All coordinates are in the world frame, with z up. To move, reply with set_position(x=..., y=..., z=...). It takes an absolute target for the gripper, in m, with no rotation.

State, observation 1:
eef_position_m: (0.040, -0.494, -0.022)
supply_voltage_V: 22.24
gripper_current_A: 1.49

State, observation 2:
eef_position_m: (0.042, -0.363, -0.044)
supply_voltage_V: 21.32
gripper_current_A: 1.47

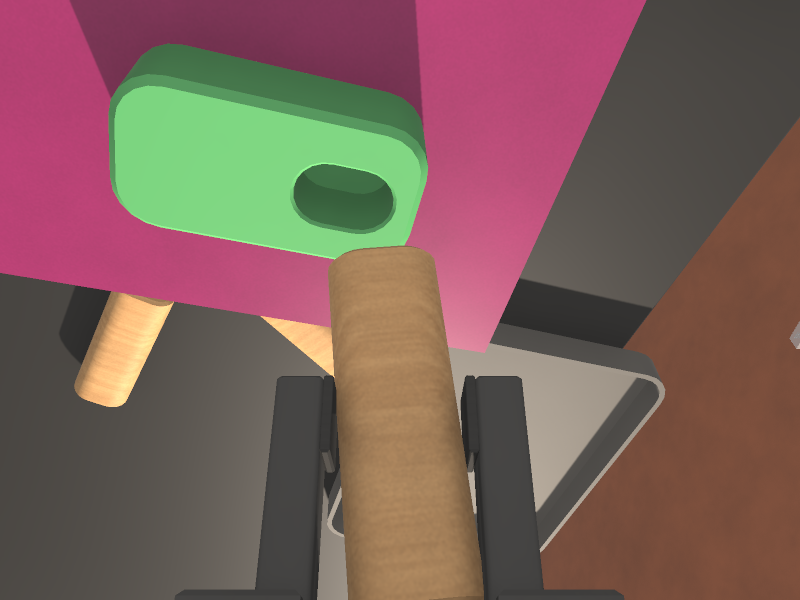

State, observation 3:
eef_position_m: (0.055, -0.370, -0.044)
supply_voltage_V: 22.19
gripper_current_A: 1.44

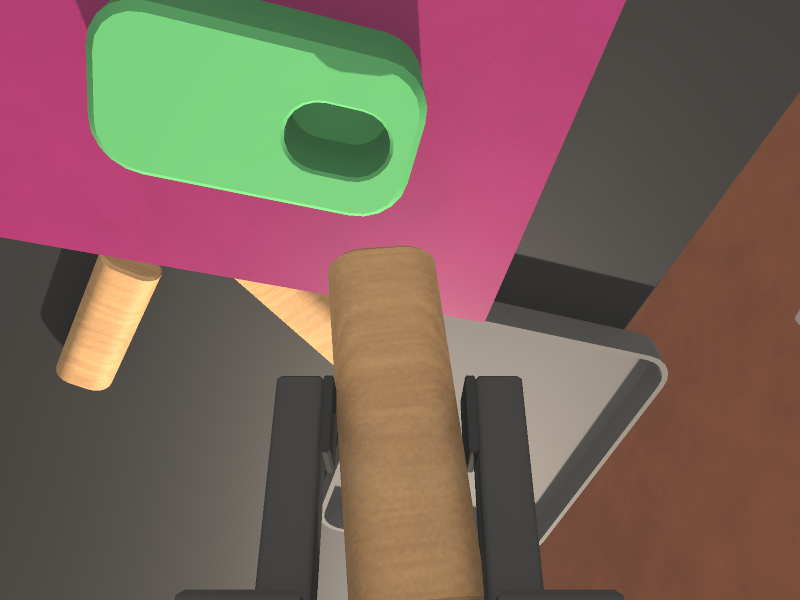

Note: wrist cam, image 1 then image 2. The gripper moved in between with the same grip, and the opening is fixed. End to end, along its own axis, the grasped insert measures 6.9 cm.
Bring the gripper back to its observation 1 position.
set_position(x=0.040, y=-0.494, z=-0.022)
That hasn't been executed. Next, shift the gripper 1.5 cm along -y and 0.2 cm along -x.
set_position(x=0.053, y=-0.385, z=-0.044)
